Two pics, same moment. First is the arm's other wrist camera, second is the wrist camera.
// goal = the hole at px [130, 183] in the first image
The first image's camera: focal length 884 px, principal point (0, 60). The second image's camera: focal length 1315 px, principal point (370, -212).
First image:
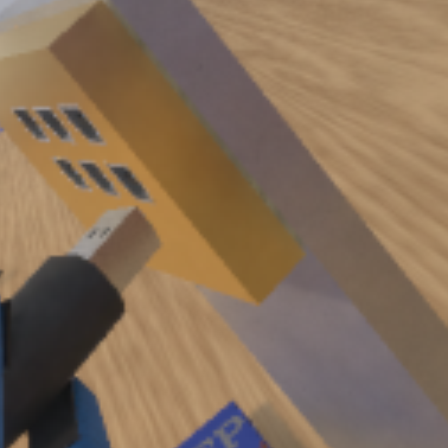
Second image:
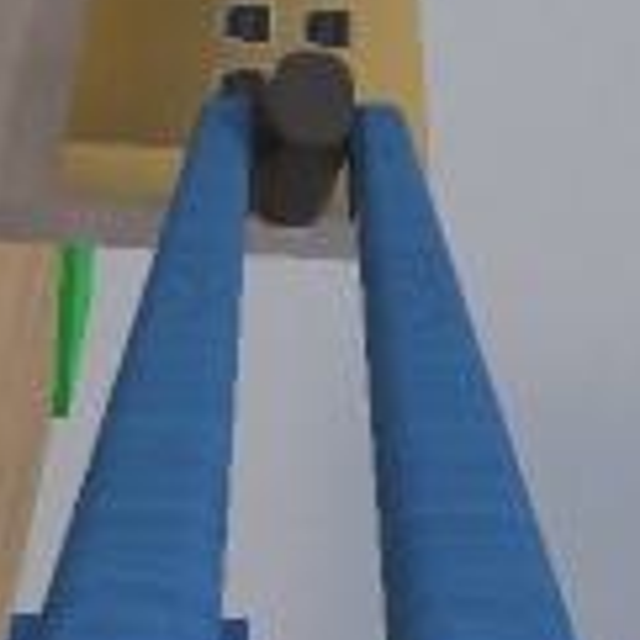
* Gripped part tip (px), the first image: (137, 225)
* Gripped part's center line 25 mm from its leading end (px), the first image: (27, 351)
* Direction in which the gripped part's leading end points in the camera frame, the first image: [0.66, -0.58, 0.47]
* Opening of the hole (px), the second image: (242, 89)
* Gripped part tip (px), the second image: (278, 211)
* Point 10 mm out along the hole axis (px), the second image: (246, 51)
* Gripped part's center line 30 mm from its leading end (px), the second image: (304, 124)
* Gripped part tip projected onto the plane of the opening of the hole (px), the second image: (271, 261)
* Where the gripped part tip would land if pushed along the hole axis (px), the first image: (195, 166)
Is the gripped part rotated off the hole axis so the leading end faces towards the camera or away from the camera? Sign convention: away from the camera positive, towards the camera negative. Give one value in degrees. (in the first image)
+13
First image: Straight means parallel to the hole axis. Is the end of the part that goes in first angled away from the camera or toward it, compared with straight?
away
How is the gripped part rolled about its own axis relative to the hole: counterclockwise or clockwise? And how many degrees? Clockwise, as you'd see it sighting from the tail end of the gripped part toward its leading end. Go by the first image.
Can't tell exactly from this view: somewhere between 2° clockwise and 29° counterclockwise. I'd look again from closer, or from another side.
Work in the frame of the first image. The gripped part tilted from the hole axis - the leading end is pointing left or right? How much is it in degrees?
Left, 3°
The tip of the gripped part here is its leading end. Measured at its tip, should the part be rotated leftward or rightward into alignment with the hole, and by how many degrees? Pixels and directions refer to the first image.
Rightward, 3°
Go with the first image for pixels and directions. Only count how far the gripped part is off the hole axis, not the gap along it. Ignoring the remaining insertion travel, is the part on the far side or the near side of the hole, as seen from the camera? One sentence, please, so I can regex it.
It is on the near side.
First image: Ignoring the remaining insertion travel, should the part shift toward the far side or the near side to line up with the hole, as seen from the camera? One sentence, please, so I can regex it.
It should shift toward the far side.
